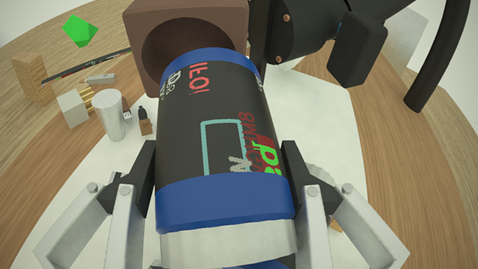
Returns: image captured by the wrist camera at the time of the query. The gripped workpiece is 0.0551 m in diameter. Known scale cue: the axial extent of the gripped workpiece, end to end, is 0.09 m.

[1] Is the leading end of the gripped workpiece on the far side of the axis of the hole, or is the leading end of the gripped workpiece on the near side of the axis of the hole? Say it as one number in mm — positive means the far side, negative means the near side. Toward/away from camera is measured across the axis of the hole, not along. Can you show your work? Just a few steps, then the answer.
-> Leading end at (210,84), hole at (188,61)
Gap along the axis ≈ 15.4 mm
Pushed straight in, it lands at (211,68)
Its miss has a component of 3.8 px to the far side
Scale that way ≈ 1.31 px/mm
Offset = 3.8 / 1.31 = 2.9 mm
So: 2.9
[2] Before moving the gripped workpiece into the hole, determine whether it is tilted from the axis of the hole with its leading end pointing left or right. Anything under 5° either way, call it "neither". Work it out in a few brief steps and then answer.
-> Leading end at (210,84)
50 mm back along its center line: (219,169)
If it were straight, that would be at (204,165)
The difference has a component of 15.2 px right
At about 2.33 px/mm, that's 15.2 / 2.33 = 6.5 mm
Its tail end leans asin(6.5 / 50) = 7° that way, so its leading end points left
So: left
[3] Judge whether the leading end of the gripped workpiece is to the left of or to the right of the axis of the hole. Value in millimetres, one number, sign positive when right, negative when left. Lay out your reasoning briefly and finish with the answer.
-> Leading end at (210,84), hole at (188,61)
Gap along the axis ≈ 15.4 mm
Pushed straight in, it lands at (211,68)
Its miss has a component of 24.1 px right
Scale that way ≈ 1.65 px/mm
Offset = 24.1 / 1.65 = 14.6 mm
So: 14.6
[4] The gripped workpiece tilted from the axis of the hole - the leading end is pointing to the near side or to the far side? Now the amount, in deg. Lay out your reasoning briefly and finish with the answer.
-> Leading end at (210,84)
50 mm back along its center line: (219,169)
If it were straight, that would be at (204,165)
The difference has a component of 3.1 px to the far side
At about 1.07 px/mm, that's 3.1 / 1.07 = 2.9 mm
Its tail end leans asin(2.9 / 50) = 3° that way, so its leading end points to the near side
So: 3° to the near side
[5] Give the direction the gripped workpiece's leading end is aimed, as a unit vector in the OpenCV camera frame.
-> [-0.13, -0.84, 0.53]
